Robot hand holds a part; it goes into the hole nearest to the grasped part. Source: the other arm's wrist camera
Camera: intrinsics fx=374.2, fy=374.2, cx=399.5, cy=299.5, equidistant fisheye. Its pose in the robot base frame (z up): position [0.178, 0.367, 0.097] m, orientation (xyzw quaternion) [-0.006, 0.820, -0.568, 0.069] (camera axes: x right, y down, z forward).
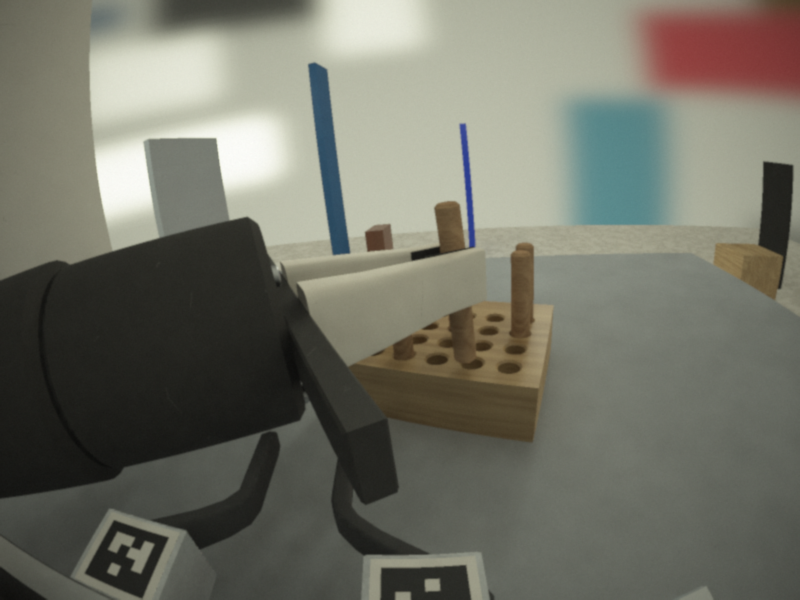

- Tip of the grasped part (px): [465, 359]
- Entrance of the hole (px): [472, 362]
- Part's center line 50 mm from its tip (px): [449, 225]
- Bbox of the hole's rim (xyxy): [461, 357, 483, 368]
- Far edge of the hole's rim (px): [471, 357]
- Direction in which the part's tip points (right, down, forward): [0.17, 0.91, 0.39]
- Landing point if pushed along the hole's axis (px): [465, 365]
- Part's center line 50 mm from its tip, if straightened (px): [458, 223]
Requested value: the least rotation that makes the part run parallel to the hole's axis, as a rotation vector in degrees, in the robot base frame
[3, -3, 0]
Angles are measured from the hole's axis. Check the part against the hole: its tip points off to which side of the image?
Right
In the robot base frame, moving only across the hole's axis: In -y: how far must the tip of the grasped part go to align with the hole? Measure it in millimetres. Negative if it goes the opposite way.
1.6
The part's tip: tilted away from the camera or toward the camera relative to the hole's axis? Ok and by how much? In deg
Away, 3°
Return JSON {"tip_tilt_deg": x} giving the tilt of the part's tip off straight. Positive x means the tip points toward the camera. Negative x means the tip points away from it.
{"tip_tilt_deg": -3}
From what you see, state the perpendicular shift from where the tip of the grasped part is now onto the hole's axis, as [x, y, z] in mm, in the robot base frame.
[-2.5, -1.6, 0.0]
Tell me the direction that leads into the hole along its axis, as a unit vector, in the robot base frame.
[0.00, 0.00, -1.00]
